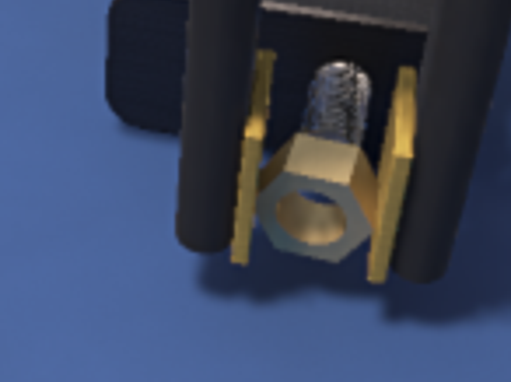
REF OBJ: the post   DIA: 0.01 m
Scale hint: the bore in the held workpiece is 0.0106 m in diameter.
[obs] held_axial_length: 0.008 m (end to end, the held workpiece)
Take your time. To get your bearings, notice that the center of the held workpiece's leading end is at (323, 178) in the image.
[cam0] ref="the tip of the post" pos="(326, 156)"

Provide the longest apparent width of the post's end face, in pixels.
63 px
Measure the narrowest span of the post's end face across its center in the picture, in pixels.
51 px
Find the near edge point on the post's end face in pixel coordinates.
(332, 130)
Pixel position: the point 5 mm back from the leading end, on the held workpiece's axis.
(316, 201)
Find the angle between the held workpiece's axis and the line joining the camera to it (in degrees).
44°
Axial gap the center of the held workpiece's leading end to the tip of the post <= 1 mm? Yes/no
no
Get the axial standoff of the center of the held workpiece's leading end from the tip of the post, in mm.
8.2 mm
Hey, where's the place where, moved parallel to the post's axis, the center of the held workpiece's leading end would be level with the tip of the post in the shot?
(329, 148)
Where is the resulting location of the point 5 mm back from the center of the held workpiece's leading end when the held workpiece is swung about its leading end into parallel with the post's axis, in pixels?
(319, 197)
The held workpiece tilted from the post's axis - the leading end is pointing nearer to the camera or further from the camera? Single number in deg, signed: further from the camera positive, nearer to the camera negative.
-9
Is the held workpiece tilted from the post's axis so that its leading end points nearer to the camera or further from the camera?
nearer
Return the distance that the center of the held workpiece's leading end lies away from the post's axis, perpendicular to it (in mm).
1.6 mm
